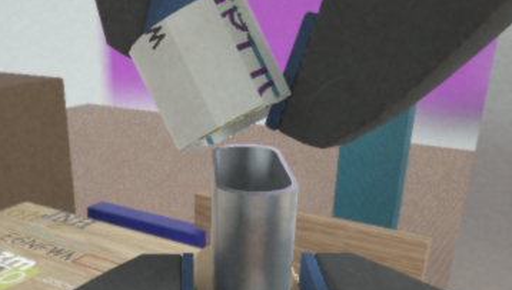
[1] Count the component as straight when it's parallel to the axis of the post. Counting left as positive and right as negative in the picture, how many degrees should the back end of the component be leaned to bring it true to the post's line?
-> -28°
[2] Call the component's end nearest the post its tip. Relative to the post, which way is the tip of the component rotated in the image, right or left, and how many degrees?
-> Right, 28 degrees
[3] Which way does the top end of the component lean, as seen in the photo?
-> Left
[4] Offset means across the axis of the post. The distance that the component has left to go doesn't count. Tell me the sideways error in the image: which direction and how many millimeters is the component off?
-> Left, 2.1 mm
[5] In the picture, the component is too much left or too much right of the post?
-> Too much left
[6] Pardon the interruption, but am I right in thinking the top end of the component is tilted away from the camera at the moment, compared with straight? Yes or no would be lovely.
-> Yes
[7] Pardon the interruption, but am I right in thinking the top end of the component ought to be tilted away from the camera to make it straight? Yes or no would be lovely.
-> No
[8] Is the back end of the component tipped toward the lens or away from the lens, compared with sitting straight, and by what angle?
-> Away from the lens, 14°
